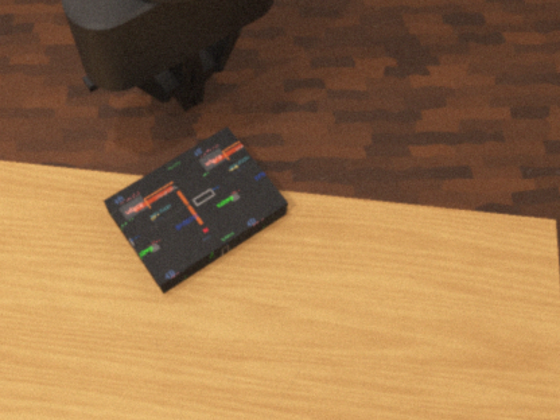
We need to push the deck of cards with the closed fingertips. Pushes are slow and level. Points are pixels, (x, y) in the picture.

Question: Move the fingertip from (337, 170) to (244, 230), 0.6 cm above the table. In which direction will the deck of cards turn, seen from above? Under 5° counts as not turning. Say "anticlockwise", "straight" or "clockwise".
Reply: clockwise
